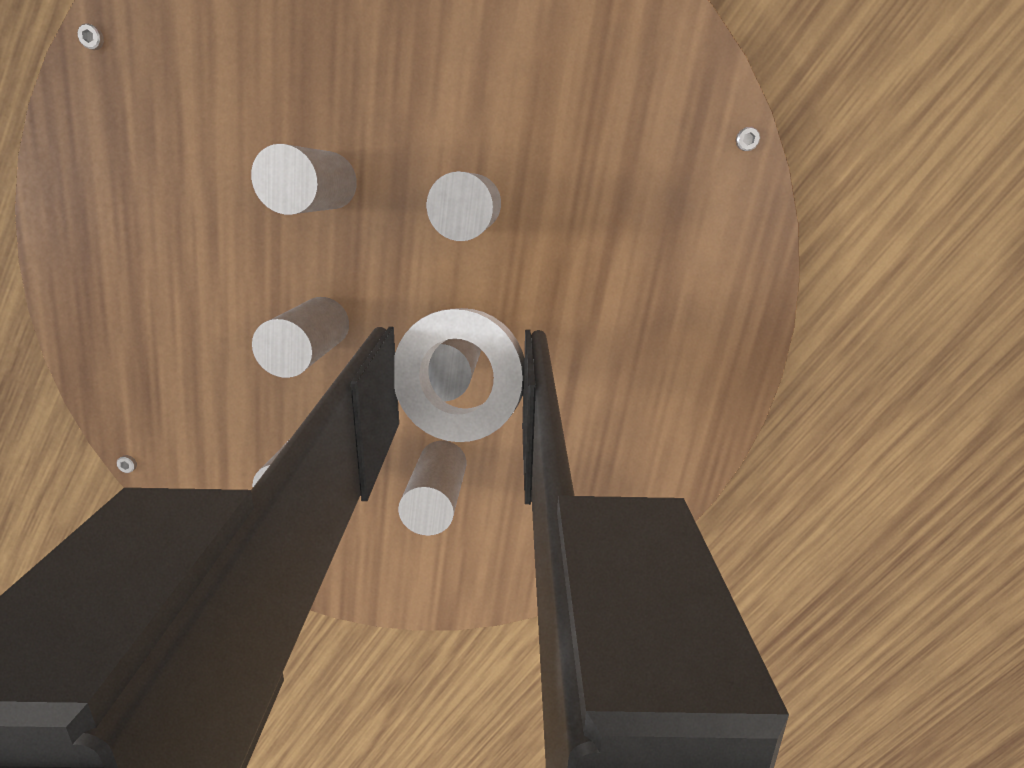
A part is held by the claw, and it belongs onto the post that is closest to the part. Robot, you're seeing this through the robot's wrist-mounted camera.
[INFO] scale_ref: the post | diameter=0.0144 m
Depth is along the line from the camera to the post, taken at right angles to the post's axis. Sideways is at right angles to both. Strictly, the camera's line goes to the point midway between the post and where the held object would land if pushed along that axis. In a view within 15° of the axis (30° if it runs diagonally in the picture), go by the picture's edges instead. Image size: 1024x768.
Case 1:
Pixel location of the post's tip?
x=441, y=373
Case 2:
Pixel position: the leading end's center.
x=463, y=372
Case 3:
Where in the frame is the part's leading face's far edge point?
x=437, y=426
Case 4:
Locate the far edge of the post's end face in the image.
x=429, y=398
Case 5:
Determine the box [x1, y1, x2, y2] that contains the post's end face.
[411, 344, 471, 401]
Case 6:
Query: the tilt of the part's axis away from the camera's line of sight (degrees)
17 degrees
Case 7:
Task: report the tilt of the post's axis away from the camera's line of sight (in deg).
20 degrees
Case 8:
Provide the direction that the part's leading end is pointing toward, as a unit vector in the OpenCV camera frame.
[0.17, -0.17, 0.97]
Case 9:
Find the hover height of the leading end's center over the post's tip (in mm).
4.9 mm
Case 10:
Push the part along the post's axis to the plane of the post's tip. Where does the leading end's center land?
x=466, y=366
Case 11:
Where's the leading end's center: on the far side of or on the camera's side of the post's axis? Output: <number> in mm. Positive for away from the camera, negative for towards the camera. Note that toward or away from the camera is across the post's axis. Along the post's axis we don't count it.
-4.2
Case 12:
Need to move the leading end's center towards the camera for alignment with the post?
no
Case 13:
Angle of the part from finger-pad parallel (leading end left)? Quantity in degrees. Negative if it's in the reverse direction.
-10
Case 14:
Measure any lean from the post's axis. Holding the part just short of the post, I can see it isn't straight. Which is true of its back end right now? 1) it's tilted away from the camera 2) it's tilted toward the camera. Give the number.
2
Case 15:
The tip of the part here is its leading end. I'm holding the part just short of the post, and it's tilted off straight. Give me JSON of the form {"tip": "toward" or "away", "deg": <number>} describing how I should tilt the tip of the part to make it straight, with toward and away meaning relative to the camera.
{"tip": "toward", "deg": 5}
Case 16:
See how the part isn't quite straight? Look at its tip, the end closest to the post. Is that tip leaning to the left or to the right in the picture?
Right
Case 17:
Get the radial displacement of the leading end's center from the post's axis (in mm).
6.3 mm
